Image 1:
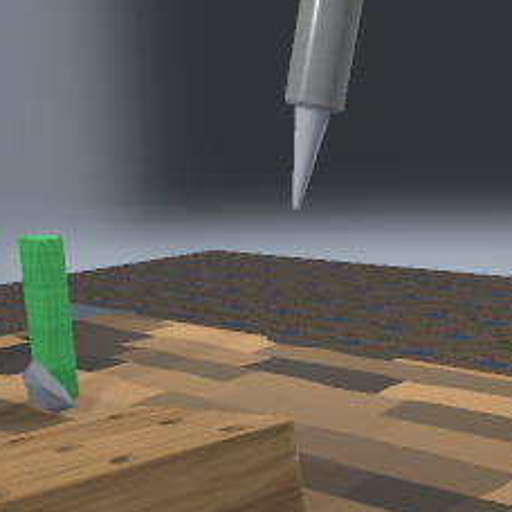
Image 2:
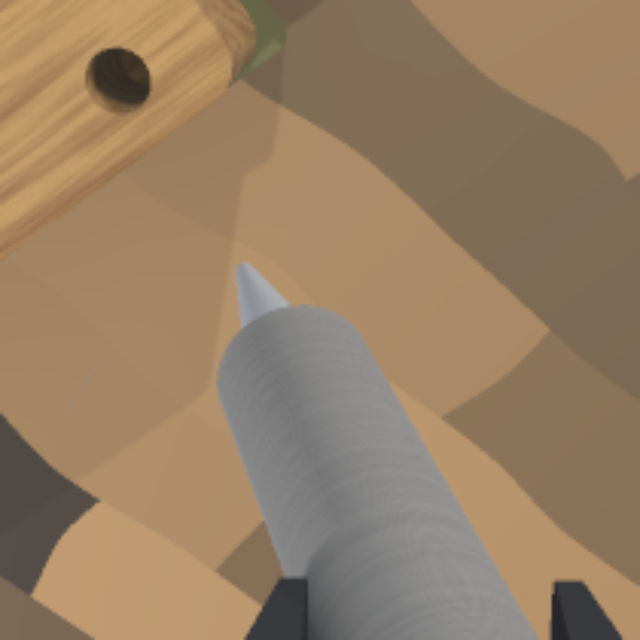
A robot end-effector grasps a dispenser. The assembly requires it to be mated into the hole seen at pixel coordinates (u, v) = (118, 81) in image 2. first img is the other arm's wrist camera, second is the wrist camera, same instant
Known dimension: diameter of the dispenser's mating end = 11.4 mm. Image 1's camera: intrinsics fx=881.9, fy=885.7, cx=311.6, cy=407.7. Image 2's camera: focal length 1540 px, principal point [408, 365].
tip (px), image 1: [296, 208]
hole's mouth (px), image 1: [235, 428]
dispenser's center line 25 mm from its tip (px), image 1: [309, 129]
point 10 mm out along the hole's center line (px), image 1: [231, 400]
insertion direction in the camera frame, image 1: [0.14, 0.98, 0.17]
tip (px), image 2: [243, 269]
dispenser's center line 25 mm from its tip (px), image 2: [281, 349]
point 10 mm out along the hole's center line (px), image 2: [106, 90]
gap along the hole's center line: 71.0 mm
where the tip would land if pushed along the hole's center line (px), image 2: [292, 161]
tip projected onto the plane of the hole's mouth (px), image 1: [325, 422]
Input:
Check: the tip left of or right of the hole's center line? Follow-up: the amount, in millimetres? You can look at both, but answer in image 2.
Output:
30.7 mm right
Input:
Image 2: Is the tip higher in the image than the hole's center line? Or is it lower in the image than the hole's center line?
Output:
lower
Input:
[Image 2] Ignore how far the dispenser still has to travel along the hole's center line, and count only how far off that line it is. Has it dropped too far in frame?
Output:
Yes
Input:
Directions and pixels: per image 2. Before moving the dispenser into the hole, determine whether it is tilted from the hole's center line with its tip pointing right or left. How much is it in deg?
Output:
17° left
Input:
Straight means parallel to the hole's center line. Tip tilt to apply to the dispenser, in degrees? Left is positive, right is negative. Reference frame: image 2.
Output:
-17°
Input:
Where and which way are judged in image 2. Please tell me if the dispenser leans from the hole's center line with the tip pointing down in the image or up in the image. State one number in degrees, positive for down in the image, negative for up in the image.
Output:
-8
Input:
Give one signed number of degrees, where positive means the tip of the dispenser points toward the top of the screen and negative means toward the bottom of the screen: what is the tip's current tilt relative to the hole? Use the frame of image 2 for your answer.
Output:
8
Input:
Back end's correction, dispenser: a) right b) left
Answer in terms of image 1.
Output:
b
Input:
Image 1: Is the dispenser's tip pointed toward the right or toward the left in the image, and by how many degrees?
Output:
Toward the left, 18°
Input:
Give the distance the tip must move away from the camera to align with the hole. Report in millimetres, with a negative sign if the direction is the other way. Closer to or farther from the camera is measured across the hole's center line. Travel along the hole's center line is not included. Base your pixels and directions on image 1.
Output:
+14.0
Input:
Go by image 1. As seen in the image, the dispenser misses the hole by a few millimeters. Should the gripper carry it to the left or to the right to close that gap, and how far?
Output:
To the left, 30.9 mm
